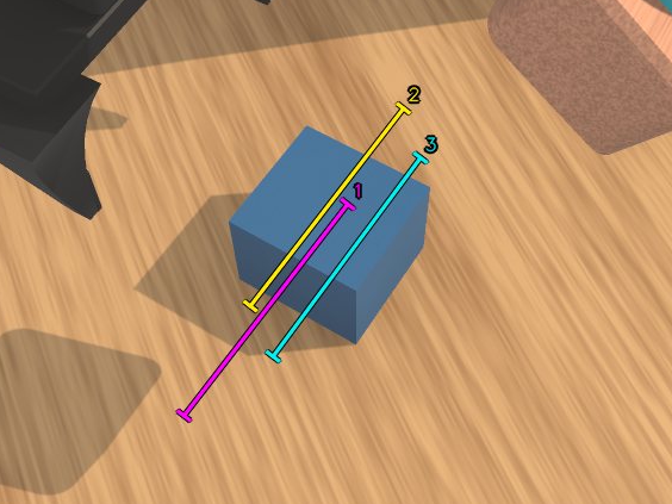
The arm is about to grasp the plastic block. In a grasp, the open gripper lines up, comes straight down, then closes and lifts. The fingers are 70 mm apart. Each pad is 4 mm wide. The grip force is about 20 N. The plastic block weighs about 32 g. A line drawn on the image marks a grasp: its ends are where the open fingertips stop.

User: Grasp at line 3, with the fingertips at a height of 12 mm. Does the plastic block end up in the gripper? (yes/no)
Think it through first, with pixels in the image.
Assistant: Open fingertips: (273, 356) and (420, 157)
Way in: clear.
The fingers overlap it by 16 mm from their tips.
Width at the pads: 33 mm
Once gripped, the pads press on it head-on.
Weight: about 32 g
Center of mass: (331, 234), 6 mm horizontally from the middle of where it's gripped
The pads can hold that.
Answer: yes
